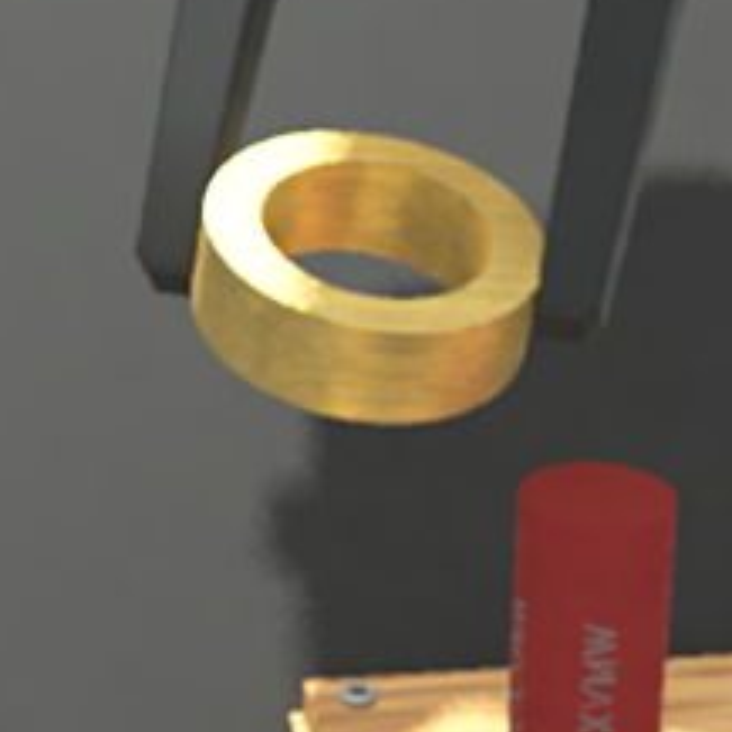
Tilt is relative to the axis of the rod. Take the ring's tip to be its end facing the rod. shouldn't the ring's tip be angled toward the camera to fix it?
yes
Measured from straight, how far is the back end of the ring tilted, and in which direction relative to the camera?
14°, toward the camera
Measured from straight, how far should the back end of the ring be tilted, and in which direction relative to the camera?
14°, away from the camera
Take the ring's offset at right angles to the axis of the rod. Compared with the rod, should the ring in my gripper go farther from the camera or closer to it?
It should go closer to the camera.
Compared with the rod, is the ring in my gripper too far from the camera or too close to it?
It's too far from the camera.
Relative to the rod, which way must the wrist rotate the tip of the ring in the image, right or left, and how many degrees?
Right, 9 degrees
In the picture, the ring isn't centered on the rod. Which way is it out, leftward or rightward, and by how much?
Leftward, 25.9 mm
